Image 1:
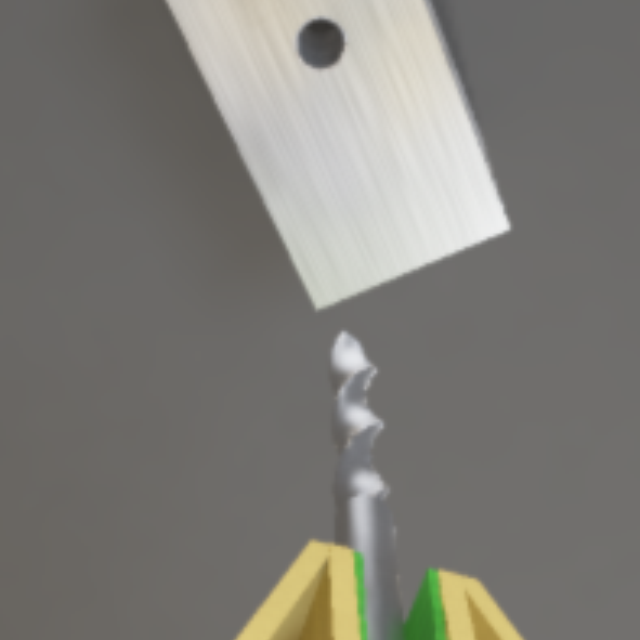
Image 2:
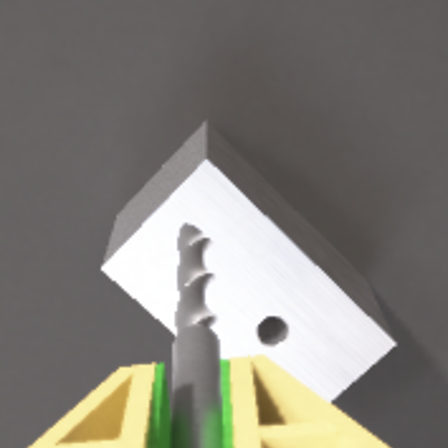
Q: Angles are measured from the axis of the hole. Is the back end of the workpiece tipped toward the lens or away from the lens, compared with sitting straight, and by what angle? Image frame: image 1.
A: Toward the lens, 3°

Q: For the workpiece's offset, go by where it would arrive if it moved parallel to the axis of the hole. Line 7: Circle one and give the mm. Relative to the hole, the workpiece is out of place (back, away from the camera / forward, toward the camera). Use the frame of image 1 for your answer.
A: Back, away from the camera, 32.8 mm

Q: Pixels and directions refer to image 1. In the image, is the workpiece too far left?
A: No

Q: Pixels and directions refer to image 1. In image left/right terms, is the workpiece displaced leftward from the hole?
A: No

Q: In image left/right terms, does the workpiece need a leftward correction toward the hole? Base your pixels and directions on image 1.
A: Yes
